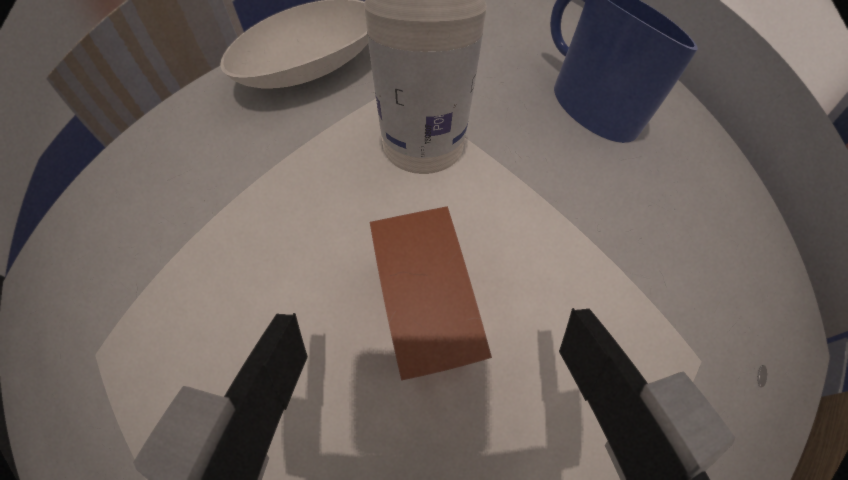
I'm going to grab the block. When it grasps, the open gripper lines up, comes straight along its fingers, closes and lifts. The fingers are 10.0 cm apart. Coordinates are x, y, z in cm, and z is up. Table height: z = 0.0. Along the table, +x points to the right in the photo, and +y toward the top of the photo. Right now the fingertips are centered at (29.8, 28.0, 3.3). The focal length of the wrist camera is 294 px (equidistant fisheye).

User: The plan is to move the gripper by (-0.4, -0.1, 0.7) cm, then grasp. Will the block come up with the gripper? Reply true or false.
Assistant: true

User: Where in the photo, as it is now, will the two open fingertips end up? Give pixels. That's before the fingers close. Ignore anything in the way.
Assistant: (283, 334) and (563, 331)

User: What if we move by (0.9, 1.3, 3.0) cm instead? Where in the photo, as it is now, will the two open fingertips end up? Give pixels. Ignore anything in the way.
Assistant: (295, 281) and (622, 274)

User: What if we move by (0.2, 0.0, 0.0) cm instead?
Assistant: (306, 336) and (568, 330)

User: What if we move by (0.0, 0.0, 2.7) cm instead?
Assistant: (268, 326) and (602, 319)
